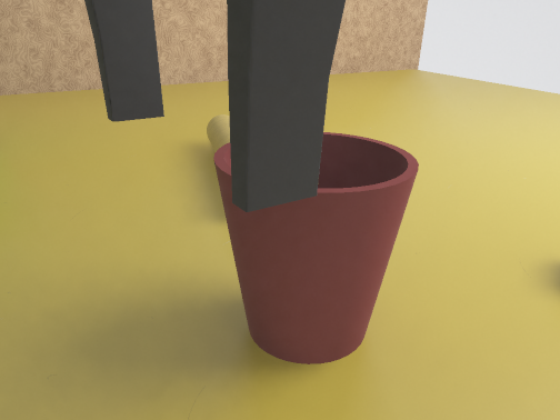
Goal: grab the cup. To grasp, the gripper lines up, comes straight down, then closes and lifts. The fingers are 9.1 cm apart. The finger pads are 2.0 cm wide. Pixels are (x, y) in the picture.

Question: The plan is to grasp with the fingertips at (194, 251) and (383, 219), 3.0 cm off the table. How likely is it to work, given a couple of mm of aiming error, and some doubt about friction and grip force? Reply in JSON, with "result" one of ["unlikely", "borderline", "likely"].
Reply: {"result": "borderline"}
